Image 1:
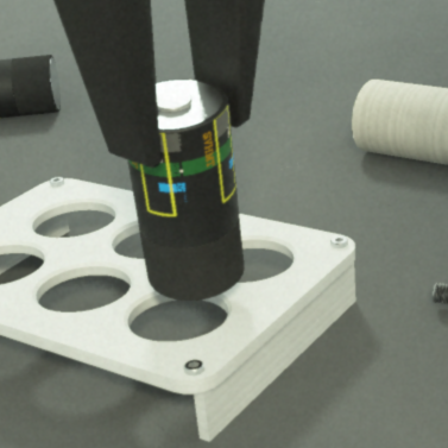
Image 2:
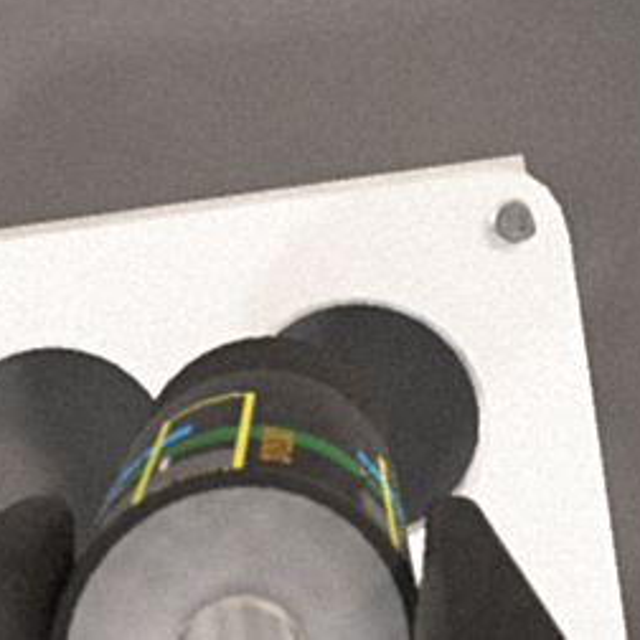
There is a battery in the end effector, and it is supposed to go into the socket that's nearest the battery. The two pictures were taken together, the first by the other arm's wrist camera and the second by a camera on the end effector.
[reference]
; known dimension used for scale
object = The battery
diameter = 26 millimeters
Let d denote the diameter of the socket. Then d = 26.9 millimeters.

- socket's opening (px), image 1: (177, 312)
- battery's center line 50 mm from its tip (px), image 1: (173, 103)
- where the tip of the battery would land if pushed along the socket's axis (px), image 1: (199, 297)
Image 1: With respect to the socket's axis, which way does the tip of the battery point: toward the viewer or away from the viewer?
away
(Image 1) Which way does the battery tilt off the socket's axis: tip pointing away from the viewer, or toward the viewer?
away
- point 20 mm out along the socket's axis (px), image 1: (168, 245)
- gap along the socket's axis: 8.1 mm
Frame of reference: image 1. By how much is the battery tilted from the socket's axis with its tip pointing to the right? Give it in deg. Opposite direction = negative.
1
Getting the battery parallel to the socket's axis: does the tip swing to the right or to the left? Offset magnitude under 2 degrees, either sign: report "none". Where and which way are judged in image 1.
none
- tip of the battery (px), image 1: (195, 271)
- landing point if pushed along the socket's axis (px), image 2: (273, 435)
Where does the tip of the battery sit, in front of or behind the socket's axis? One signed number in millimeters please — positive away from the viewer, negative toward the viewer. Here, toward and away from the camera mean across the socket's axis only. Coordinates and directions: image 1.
6.5
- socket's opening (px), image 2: (356, 429)
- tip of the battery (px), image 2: (263, 463)
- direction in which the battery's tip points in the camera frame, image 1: [0.08, 0.79, 0.61]
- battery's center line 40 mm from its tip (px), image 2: (245, 608)
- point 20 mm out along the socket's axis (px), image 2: (339, 504)
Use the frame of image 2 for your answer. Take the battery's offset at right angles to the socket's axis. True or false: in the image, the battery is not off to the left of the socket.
False
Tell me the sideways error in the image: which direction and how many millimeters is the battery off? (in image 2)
Left, 8.4 mm
